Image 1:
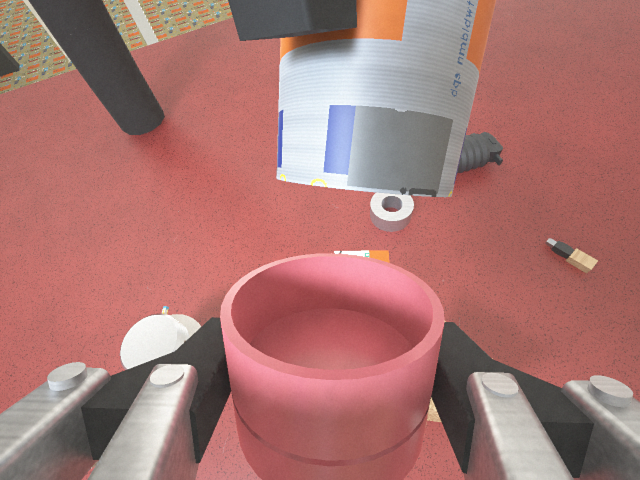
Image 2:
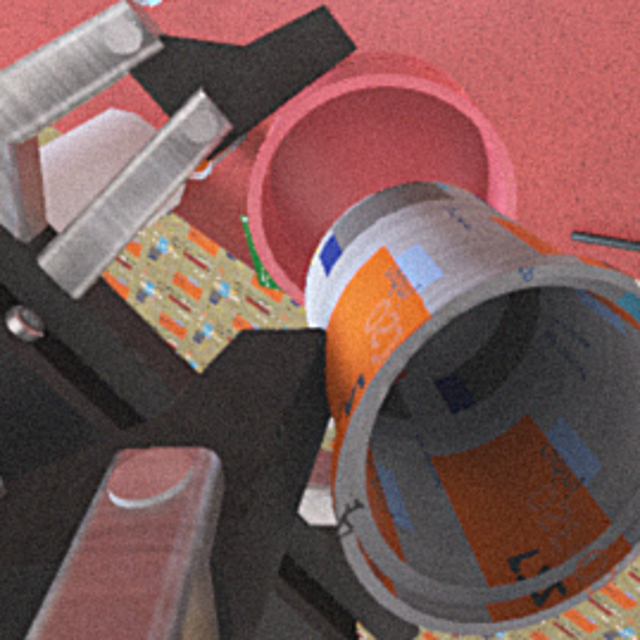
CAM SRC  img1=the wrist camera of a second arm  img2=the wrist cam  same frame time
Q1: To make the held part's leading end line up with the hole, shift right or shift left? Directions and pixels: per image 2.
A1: left
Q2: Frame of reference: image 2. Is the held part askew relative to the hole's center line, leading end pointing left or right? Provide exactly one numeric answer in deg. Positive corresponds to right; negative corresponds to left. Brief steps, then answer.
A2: Leading end at x=416, y=286
30 mm back along its center line: x=514, y=422
If it were straight, that would be at x=446, y=441
The difference has a component of 70.5 px right
At about 12.38 px/mm, that's 70.5 / 12.38 = 5.7 mm
Its rear end leans asin(5.7 / 30) = 11° that way, so its leading end points left
Answer: -11
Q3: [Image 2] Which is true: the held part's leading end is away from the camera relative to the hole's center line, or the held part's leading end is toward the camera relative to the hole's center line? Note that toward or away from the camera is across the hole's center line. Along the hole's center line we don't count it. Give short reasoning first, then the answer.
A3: Image 2: leading end at x=416, y=286, hole at x=386, y=206
Image 1: leading end at x=361, y=186, hole at x=331, y=297
Let g be the gap along the axis, d the offset away from image 2's camera, and s the offset to the right in image 2
s ≈ 2.0 mm
In image 2 it looks 9.8 mm out along the axis: 0.31 g + 0.95 d - 0.03 s = 9.8
In image 1 it looks 16.6 mm out along the axis: 0.85 g - 0.25 d + 0.47 s = 16.6
Solving: g = 19.6 mm, d = 4.0 mm
Answer: away
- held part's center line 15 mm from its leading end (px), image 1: x=375, y=77
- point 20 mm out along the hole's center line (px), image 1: x=332, y=183
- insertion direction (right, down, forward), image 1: [0.00, 0.92, 0.39]
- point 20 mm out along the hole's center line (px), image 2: x=394, y=260
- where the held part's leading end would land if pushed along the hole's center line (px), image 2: x=405, y=229
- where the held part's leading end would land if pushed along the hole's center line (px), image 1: x=356, y=297
